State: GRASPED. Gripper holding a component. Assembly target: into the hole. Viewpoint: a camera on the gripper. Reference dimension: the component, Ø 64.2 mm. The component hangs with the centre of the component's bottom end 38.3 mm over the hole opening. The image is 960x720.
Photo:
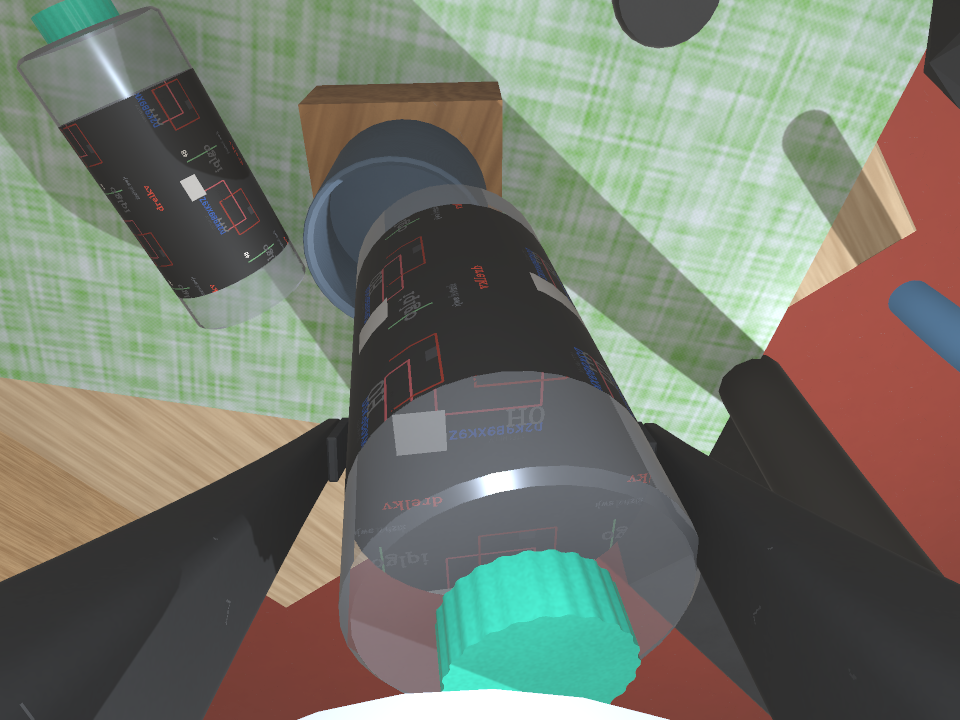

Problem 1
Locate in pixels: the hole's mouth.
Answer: (398, 251)
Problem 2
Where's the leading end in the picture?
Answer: (450, 272)
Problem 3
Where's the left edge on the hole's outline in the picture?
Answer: (312, 239)
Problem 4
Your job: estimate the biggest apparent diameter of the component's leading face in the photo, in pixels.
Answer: 172 px
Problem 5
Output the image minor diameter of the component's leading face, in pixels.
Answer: 156 px
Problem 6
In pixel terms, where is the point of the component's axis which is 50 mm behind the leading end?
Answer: (467, 348)
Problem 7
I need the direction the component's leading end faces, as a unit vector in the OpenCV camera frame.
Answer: [-0.14, -0.54, 0.83]
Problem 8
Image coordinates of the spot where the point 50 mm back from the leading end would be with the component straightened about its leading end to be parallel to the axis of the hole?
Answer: (447, 349)
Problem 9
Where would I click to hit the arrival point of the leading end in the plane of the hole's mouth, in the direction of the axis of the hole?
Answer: (452, 230)
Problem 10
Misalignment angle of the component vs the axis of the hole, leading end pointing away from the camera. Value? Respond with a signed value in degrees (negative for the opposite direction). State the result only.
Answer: +1
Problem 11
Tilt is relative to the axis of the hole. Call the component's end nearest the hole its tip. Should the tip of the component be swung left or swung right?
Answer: It should be swung right.
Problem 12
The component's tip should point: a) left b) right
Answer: b
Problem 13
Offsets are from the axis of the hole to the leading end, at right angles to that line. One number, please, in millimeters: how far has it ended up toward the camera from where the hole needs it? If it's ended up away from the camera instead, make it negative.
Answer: +12 mm
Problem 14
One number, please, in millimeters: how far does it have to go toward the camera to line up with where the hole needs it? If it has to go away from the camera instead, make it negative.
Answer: -12 mm
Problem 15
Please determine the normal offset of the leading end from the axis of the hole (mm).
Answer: 24 mm
